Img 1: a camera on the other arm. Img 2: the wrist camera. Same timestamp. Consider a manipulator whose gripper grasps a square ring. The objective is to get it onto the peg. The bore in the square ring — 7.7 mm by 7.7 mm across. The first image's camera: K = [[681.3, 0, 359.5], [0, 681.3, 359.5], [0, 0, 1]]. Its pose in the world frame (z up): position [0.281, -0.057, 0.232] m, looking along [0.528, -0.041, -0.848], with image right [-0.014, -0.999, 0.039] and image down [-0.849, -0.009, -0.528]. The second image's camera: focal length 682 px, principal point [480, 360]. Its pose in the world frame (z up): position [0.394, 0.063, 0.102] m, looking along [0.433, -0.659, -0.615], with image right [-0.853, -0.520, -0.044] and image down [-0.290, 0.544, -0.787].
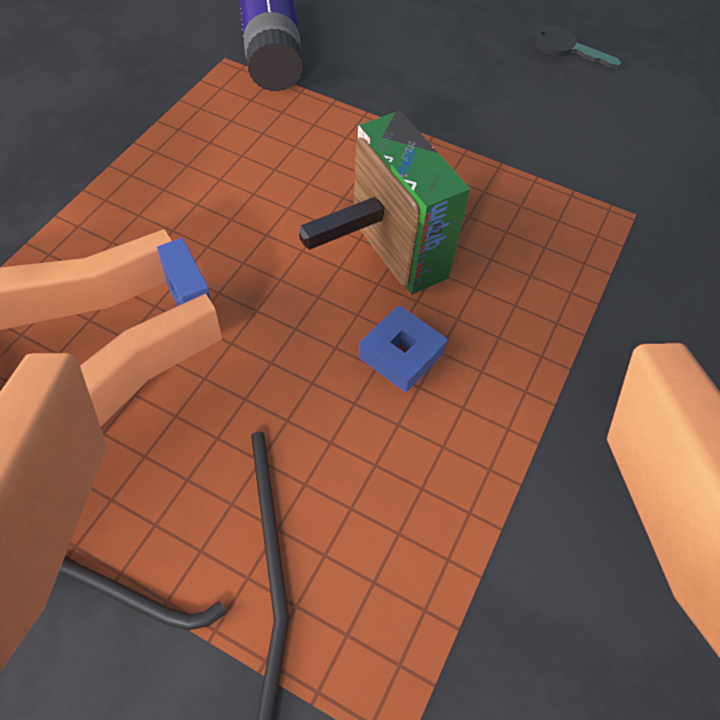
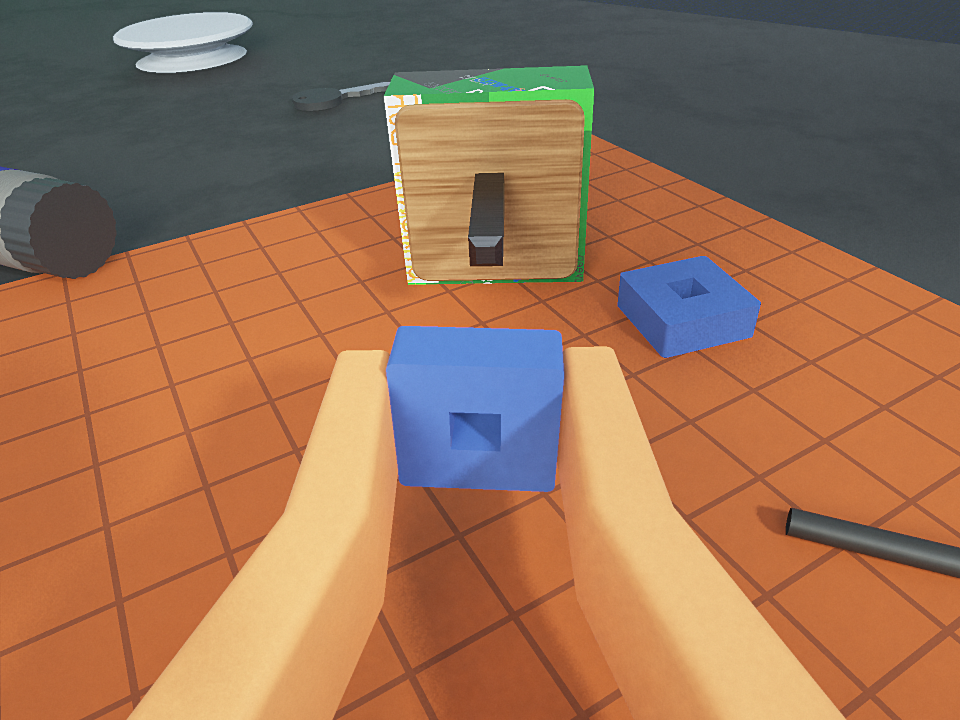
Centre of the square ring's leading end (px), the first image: [199, 282]
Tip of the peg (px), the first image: [301, 239]
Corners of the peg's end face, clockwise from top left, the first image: [298, 232], [303, 239], [304, 246], [299, 239]
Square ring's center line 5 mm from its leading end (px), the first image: [186, 286]
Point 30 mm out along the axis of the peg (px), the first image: [230, 267]
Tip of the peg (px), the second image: [485, 255]
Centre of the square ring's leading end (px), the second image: [479, 390]
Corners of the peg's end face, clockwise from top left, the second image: [475, 247], [494, 246], [495, 263], [476, 263]
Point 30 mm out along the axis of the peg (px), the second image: [479, 339]
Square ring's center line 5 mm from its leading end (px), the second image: [477, 411]
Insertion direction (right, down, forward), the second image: [0.04, -0.62, 0.79]
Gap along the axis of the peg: 43 mm
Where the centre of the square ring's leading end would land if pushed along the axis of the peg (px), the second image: [487, 259]
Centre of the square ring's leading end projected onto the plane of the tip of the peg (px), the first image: [302, 241]
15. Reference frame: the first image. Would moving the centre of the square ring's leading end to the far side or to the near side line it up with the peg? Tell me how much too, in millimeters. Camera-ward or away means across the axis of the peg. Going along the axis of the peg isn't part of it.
Near side, 1 mm
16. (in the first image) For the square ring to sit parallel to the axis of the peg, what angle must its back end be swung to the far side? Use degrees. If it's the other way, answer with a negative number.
0
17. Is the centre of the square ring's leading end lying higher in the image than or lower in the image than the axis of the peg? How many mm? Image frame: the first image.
Lower, 1 mm
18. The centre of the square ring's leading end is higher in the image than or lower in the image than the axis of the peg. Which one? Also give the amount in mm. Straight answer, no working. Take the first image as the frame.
Lower, 1 mm
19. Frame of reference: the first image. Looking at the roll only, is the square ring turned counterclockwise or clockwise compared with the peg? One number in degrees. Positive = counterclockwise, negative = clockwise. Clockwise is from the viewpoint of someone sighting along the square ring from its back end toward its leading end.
-2
